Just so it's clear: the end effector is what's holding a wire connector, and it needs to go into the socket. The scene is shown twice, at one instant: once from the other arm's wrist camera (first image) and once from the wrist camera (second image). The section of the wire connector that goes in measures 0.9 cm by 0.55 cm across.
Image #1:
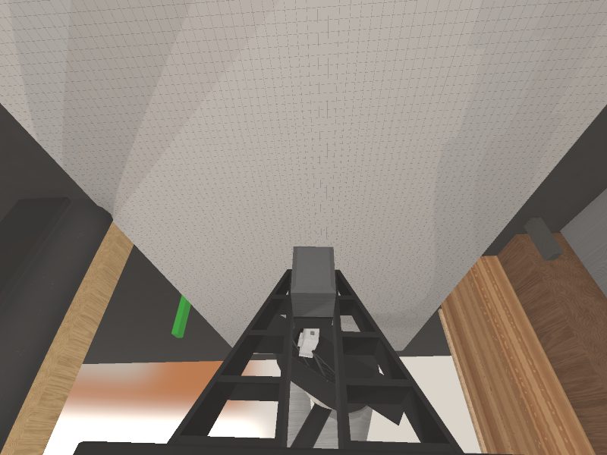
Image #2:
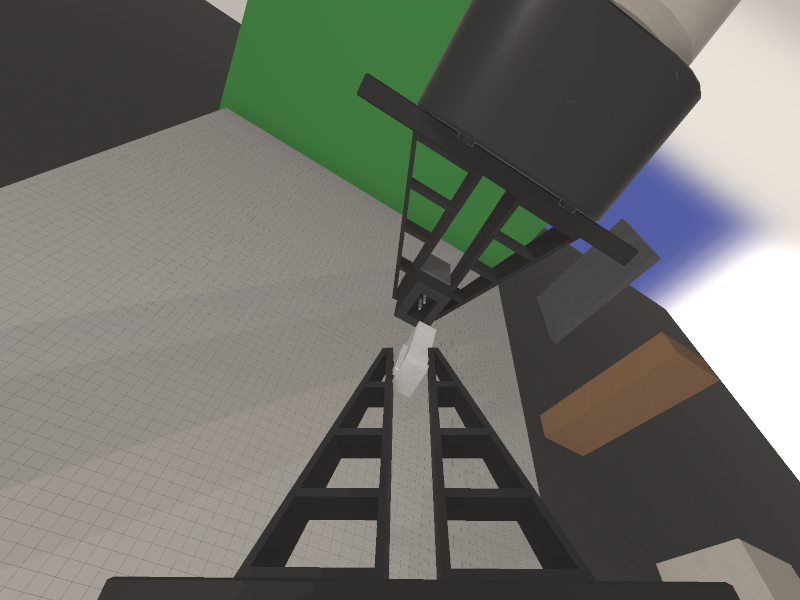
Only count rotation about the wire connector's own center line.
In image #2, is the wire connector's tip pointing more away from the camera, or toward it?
Away
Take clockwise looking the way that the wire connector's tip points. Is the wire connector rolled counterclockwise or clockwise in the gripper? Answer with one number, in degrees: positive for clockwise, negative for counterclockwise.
26
